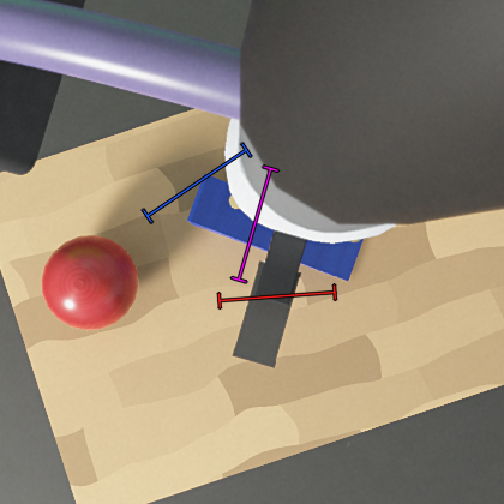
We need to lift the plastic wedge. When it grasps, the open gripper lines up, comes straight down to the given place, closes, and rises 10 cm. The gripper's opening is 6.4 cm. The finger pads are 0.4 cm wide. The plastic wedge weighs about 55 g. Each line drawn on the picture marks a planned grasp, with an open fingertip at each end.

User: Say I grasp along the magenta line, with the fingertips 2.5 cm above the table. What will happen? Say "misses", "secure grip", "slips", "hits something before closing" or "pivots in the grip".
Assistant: secure grip
